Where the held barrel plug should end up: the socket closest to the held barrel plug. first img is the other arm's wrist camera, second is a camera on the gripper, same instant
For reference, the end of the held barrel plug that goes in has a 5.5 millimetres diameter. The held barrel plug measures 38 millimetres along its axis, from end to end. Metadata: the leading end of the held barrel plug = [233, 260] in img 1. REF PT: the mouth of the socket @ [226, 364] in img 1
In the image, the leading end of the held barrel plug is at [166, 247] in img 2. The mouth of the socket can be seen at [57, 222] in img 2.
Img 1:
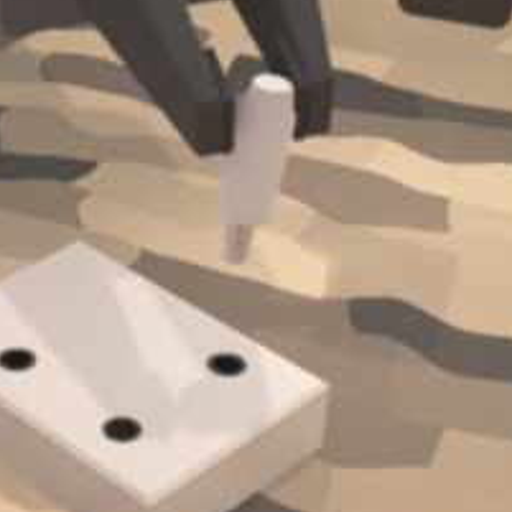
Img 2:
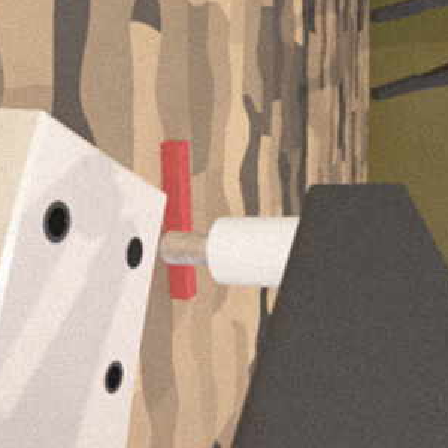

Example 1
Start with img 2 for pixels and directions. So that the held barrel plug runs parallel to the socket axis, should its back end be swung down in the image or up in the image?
Down
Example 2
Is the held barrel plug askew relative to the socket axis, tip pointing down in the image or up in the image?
Down
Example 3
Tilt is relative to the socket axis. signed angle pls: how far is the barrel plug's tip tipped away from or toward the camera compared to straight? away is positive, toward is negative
+6°
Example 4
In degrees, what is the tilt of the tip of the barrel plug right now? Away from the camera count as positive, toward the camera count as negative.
+6°
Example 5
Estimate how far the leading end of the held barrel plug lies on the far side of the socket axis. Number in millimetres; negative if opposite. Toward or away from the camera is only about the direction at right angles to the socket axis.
-1
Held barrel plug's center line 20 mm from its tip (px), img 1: [253, 170]
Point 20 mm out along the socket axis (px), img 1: [234, 284]
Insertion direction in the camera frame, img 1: [-0.02, 0.79, 0.62]
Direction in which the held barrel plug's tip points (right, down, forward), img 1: [-0.14, 0.80, 0.58]
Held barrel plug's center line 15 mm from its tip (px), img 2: [246, 251]
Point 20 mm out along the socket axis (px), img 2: [144, 237]
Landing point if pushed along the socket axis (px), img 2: [54, 227]
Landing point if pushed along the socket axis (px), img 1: [223, 361]
